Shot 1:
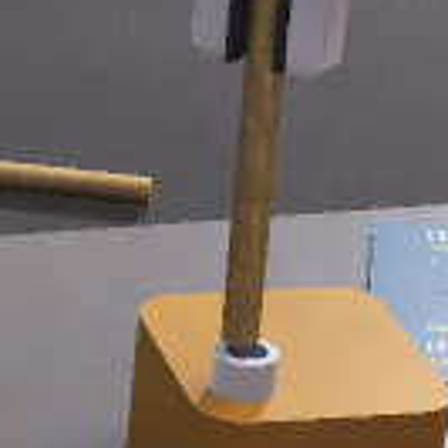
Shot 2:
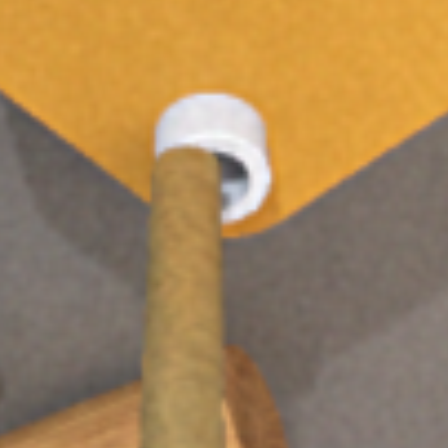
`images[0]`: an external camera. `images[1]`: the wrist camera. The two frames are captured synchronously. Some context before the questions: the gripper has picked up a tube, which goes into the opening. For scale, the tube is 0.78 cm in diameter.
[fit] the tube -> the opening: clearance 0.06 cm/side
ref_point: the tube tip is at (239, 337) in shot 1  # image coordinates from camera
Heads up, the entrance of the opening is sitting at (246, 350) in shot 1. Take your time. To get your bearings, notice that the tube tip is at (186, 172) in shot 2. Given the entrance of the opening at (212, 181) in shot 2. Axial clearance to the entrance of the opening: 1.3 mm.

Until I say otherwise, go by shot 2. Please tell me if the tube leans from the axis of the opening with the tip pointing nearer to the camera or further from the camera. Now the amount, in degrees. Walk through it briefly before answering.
Tip at (186, 172)
30 mm back along its center line: (183, 364)
If it were straight, that would be at (188, 361)
The difference has a component of 2.6 px further from the camera
At about 7.4 px/mm, that's 2.6 / 7.4 = 0.4 mm
Its tail end leans asin(0.4 / 30) = 1° that way, so its tip points nearer to the camera
Answer: Nearer, 1°

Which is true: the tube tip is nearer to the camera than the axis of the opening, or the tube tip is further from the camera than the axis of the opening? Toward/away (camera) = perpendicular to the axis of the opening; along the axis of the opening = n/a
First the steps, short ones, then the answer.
Shot 2: tip at (186, 172), opening at (212, 181)
Shot 1: tip at (239, 337), opening at (246, 350)
Let g be the gap along the axis, d the offset away from shot 2's camera, and s the offset to the right in shot 2
s ≈ -2.8 mm
In shot 2 it looks -1.2 mm out along the axis: 0.6 g + 0.8 d + 0.01 s = -1.2
In shot 1 it looks 2.6 mm out along the axis: 0.9 g - 0.4 d - 0.16 s = 2.6
Solving: g = 1.3 mm, d = -2.4 mm
Answer: Nearer

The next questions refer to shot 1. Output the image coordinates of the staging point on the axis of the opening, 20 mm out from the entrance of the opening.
(257, 259)

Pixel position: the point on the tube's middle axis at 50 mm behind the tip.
(261, 102)

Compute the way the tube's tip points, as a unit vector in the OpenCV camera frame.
[0.00, 0.84, 0.54]

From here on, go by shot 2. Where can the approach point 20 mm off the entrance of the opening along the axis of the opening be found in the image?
(215, 299)

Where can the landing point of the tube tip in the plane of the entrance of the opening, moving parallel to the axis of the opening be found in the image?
(186, 165)

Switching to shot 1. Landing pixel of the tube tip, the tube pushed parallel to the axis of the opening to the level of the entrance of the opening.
(239, 342)

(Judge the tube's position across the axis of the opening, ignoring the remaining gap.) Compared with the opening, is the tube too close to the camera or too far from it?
Too far

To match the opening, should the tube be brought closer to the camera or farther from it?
Closer
